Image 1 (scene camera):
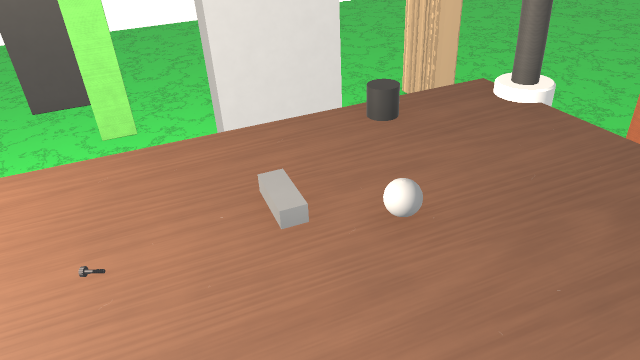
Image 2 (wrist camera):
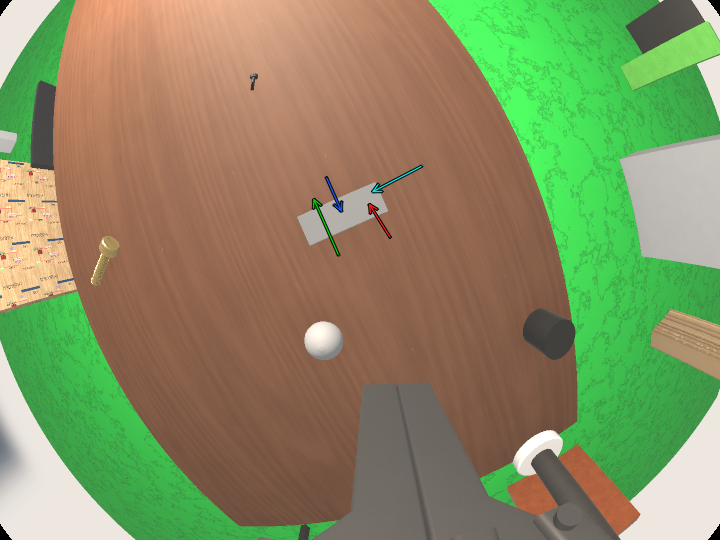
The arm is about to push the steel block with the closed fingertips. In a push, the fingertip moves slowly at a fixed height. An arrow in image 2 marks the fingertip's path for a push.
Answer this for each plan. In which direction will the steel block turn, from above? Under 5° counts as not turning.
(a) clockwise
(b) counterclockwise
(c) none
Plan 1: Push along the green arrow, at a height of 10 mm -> a
